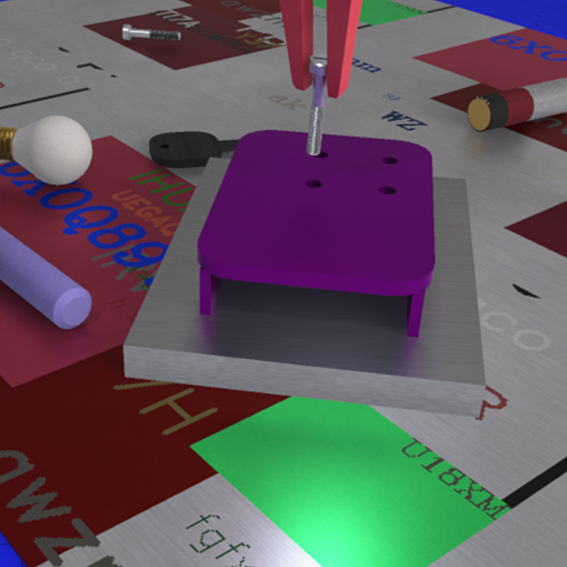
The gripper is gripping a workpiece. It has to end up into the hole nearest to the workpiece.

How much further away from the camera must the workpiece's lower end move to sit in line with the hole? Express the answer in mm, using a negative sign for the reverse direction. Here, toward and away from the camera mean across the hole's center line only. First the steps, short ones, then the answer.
Leading end at [313, 151], hole at [313, 183]
Gap along the axis ≈ 10.2 mm
Pushed straight in, it lands at [310, 184]
Its miss has a component of 0.5 px nearer to the camera
Scale that way ≈ 1.45 px/mm
Offset = 0.5 / 1.45 = 0.3 mm
Answer: 0.3
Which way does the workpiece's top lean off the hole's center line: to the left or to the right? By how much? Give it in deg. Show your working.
Leading end at [313, 151]
20 mm back along its center line: [319, 88]
If it were straight, that would be at [317, 84]
The difference has a component of 2.0 px to the right
At about 3.64 px/mm, that's 2.0 / 3.64 = 0.5 mm
Its top leans asin(0.5 / 20) = 1° that way, so its leading end points to the left
Answer: 1° right
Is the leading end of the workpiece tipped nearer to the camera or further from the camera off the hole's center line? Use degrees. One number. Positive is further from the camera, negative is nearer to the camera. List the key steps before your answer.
Leading end at [313, 151]
20 mm back along its center line: [319, 88]
If it were straight, that would be at [317, 84]
The difference has a component of 3.3 px nearer to the camera
At about 1.24 px/mm, that's 3.3 / 1.24 = 2.7 mm
Its top leans asin(2.7 / 20) = 8° that way, so its leading end points further from the camera
Answer: 8
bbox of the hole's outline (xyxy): [304, 180, 322, 187]
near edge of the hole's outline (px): [313, 187]
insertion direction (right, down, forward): [-0.02, 0.84, 0.55]
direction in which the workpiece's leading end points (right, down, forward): [-0.04, 0.76, 0.65]
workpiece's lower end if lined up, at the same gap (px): [315, 151]
